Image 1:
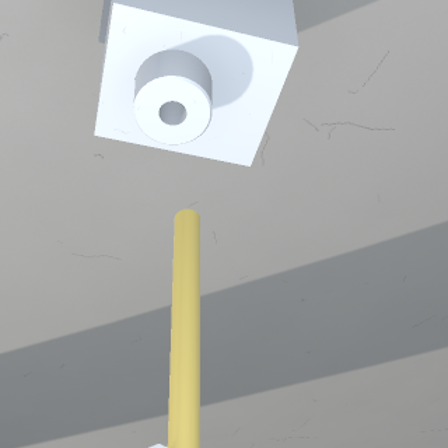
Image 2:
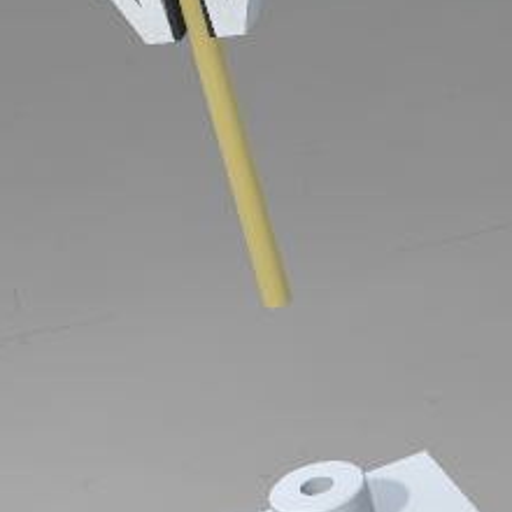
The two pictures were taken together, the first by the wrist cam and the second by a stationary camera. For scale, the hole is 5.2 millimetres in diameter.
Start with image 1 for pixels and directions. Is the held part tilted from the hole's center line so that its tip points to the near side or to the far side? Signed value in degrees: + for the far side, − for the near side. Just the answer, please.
0.3
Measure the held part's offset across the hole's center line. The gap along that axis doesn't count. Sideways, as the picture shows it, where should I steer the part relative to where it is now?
Further left
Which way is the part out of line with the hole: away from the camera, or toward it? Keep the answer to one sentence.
It is out of line toward the camera.
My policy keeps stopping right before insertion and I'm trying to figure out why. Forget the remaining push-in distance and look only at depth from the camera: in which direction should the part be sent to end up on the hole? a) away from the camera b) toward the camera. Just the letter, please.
a
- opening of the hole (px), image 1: (172, 113)
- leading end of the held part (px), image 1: (187, 218)
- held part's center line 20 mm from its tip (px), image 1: (185, 320)
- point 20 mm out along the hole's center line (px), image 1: (170, 190)
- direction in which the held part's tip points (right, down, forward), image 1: [0.02, -0.86, 0.51]
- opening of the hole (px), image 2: (316, 485)
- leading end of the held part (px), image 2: (278, 300)
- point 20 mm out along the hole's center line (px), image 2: (284, 366)
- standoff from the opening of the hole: 28.8 mm
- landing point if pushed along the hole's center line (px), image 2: (325, 472)
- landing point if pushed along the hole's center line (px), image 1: (188, 102)
